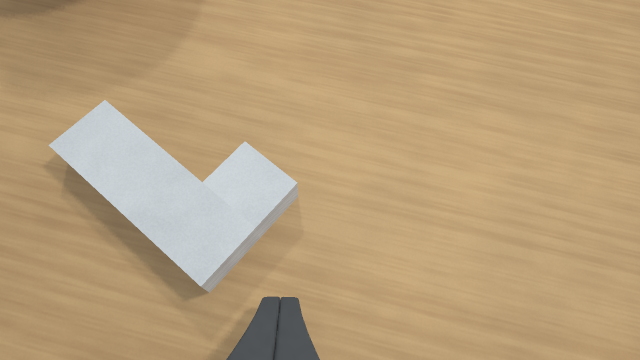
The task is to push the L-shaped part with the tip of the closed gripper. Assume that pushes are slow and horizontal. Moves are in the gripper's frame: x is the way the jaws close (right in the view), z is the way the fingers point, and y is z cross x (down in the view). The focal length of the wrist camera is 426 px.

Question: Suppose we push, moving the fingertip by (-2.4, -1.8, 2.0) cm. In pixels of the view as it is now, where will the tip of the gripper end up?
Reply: (221, 228)

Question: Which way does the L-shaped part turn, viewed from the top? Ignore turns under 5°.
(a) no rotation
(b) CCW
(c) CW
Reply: a

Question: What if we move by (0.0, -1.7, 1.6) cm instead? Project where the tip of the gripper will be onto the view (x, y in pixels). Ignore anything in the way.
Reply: (283, 236)

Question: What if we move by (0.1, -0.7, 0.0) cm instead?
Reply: (283, 284)
